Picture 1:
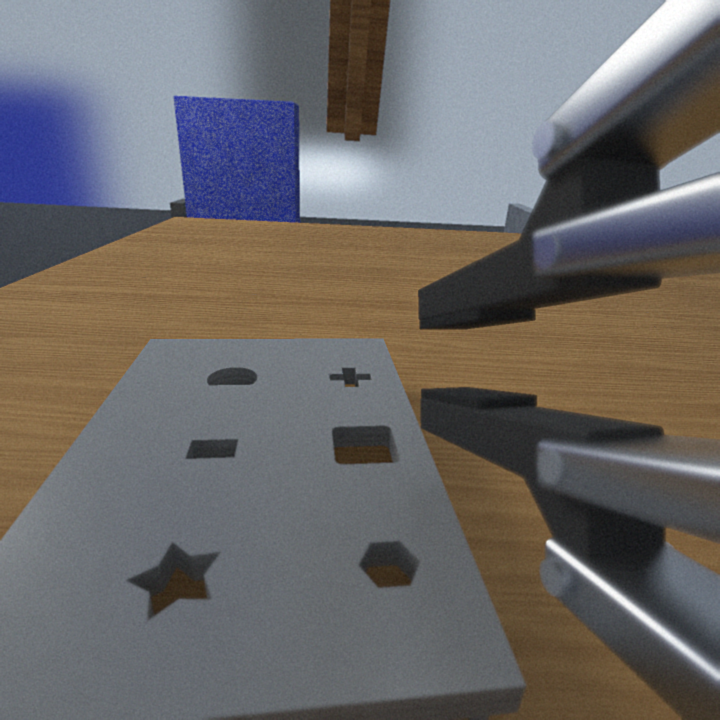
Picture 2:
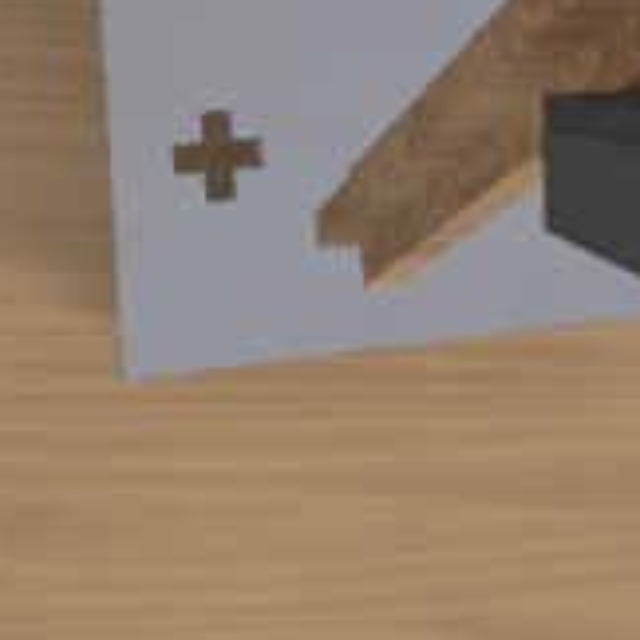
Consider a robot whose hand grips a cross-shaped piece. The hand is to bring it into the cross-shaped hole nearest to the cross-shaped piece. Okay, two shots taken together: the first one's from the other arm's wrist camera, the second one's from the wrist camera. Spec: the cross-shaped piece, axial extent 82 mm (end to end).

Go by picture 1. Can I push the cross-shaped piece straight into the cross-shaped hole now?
Not yet. Tilt the cross-shaped piece's tail end 2.1° left and 21.3° farther from the camera, pivoting on its tip. Roll it 2.2° counterclockwise, as seen from its tail end. Move the cross-shaped piece 2.6 mm right. Then push it straight in.
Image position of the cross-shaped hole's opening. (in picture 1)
(350, 376)
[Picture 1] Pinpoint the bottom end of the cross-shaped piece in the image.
(351, 131)
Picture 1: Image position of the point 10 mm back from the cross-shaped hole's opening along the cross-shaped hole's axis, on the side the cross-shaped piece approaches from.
(351, 349)
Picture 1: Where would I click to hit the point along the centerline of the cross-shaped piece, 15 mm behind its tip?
(355, 67)
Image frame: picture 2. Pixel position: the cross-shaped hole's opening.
(217, 155)
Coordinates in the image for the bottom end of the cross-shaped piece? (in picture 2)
(373, 227)
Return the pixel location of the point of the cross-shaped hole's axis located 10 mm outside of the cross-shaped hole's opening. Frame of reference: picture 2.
(231, 162)
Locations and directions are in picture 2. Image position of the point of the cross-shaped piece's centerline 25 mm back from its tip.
(438, 168)
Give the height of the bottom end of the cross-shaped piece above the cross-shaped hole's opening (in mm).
74.9
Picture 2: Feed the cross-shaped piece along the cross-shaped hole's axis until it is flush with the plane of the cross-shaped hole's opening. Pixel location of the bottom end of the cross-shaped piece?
(233, 158)
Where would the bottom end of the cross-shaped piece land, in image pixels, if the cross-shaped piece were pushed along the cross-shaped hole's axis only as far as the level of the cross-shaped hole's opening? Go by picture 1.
(343, 376)
